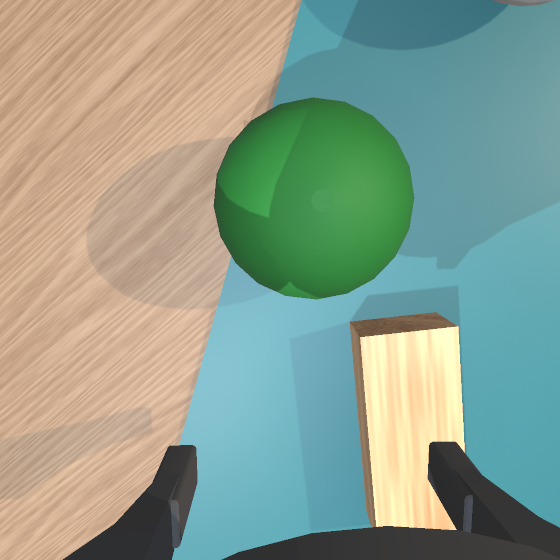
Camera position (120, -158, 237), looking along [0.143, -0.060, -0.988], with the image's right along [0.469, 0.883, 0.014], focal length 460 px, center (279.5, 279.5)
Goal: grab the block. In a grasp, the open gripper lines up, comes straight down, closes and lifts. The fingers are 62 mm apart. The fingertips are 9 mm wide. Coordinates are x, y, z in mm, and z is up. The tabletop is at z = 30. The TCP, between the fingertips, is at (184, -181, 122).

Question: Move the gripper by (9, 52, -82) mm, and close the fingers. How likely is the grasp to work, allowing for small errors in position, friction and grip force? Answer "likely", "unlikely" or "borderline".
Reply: likely

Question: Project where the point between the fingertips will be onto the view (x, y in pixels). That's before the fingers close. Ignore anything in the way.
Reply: (411, 325)

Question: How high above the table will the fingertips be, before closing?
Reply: 11 mm

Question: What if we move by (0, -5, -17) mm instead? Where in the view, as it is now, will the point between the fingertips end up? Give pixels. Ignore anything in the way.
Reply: (292, 440)

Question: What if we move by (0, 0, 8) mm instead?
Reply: (316, 482)

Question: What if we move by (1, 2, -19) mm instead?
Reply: (315, 428)

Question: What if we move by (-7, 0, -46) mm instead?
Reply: (293, 378)

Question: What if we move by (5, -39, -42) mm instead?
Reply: (214, 456)
